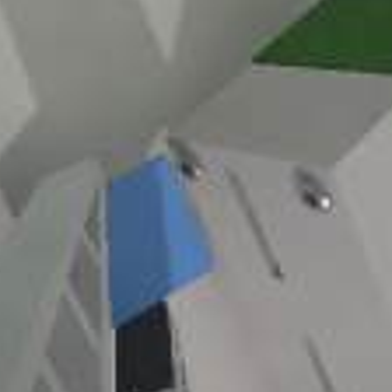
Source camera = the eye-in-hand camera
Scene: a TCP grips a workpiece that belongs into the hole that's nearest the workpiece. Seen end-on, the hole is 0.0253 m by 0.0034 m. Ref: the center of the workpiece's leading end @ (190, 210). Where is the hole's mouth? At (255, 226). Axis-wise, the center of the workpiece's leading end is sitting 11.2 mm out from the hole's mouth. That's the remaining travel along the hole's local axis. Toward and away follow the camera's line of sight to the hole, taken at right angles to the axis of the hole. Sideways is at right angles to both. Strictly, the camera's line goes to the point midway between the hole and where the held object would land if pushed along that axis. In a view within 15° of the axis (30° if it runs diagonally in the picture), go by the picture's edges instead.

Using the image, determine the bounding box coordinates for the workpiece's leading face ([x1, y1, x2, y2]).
[163, 152, 216, 267]
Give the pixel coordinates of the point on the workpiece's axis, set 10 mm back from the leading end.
(141, 238)
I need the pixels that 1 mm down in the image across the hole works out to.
5.6
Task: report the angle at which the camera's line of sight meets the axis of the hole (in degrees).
62
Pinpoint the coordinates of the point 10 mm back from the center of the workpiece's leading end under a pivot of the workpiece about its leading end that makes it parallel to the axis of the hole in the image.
(151, 246)
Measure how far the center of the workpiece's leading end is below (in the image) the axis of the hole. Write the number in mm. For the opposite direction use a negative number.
-10.0
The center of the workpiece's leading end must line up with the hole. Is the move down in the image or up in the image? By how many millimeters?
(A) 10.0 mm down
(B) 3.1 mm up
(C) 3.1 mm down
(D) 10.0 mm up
A
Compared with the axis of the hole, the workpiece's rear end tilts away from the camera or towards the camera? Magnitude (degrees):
16° away
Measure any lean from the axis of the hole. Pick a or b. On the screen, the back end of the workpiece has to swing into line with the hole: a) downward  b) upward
a
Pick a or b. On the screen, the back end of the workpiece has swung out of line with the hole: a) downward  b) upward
b
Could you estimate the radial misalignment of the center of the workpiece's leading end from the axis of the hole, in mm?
12.1
